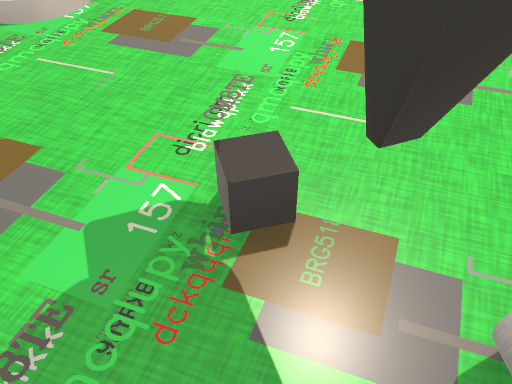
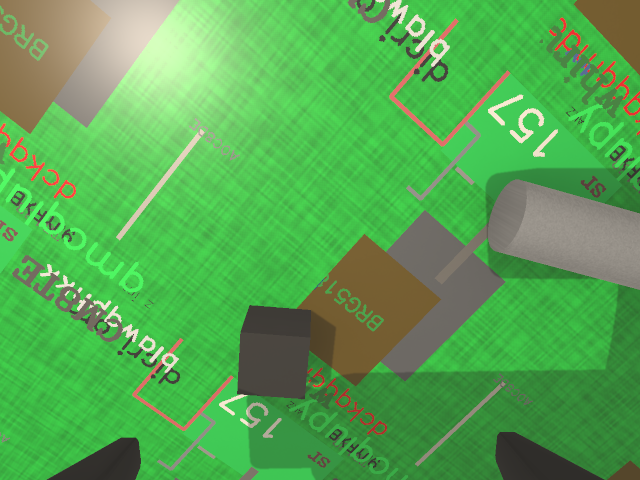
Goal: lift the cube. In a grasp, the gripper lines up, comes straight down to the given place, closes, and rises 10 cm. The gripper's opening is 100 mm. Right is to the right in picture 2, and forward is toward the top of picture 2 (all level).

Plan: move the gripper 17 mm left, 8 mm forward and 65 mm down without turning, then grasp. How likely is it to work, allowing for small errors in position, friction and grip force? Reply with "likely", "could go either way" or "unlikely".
likely

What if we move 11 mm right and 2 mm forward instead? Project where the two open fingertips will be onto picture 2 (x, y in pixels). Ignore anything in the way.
(179, 443) and (536, 437)

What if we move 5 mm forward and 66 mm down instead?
(195, 330) and (438, 326)

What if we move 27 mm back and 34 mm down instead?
(179, 449) and (455, 445)
